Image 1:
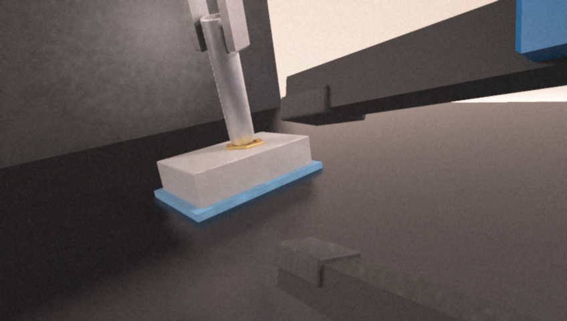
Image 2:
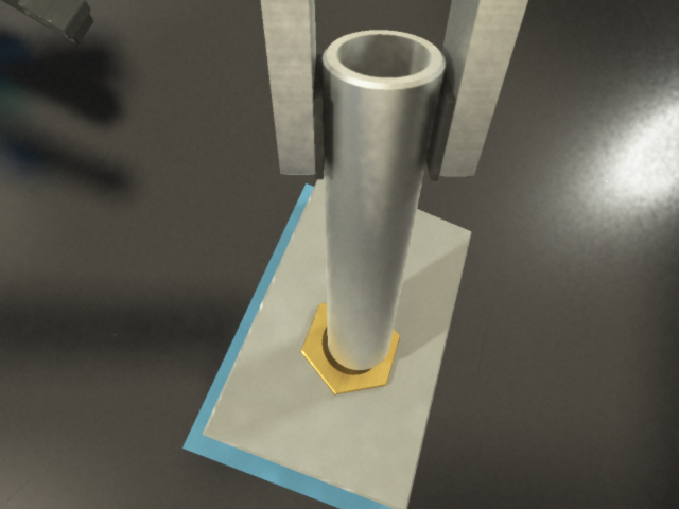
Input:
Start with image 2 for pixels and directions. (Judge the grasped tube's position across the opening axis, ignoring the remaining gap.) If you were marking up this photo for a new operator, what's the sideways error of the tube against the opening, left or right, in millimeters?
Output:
Right, 1.3 mm
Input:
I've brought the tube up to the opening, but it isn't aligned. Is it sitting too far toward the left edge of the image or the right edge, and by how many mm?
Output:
The right edge, 1.3 mm
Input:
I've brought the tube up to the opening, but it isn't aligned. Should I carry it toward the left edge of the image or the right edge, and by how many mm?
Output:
The left edge, 1.3 mm
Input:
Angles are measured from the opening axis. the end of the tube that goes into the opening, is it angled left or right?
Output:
right
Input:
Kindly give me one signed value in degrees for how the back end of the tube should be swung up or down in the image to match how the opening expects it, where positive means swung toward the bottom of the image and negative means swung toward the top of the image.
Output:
+17°
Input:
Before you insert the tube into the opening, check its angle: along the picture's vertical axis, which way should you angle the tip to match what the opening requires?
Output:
Up
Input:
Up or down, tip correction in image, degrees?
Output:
Up 17°
